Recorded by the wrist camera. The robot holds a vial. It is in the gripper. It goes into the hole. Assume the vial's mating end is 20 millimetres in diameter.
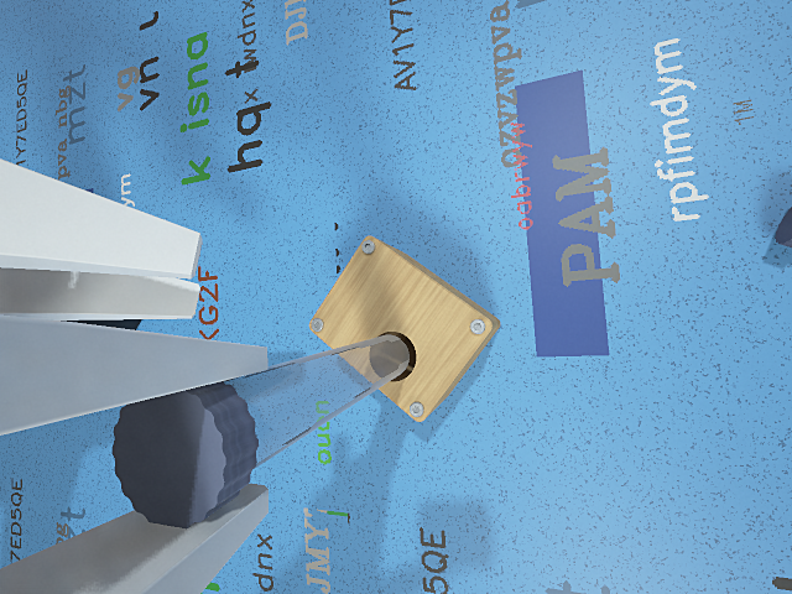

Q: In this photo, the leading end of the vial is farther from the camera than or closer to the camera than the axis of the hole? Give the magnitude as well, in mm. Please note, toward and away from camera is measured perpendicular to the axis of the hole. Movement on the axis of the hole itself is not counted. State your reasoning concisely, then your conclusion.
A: Tip at (389, 355), hole at (392, 356)
Gap along the axis ≈ 2.7 mm
Pushed straight in, it lands at (391, 355)
Its miss has a component of 0.5 px farther from the camera
Scale that way ≈ 1.95 px/mm
Offset = 0.5 / 1.95 = 0.3 mm
So: Farther, 0.3 mm
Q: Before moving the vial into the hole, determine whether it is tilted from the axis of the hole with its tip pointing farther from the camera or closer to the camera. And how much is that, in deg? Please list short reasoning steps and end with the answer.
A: If it were straight, the vial would be seen about 21° from end-on
It's seen about 20° from end-on
Its back end leans 21 - 20 = 1° closer to the camera, so its tip points farther from the camera
So: Farther, 1°
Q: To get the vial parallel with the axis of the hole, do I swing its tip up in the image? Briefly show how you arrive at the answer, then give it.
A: Tip at (389, 355)
50 mm back along its center line: (344, 375)
If it were straight, that would be at (341, 369)
The difference has a component of 7.0 px down in the image
At about 2.89 px/mm, that's 7.0 / 2.89 = 2.4 mm
Its back end leans asin(2.4 / 50) = 3° that way, so its tip points up in the image
So: No
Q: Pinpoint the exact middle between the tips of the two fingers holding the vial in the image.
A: (238, 424)
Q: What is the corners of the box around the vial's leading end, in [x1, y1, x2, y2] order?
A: [371, 336, 407, 374]
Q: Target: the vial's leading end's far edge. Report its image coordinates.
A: (372, 360)
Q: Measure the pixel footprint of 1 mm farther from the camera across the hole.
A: 2.0
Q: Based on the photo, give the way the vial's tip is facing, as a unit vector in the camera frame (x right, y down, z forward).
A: [0.30, 0.01, 0.95]
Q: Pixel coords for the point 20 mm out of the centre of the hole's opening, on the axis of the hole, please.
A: (376, 360)
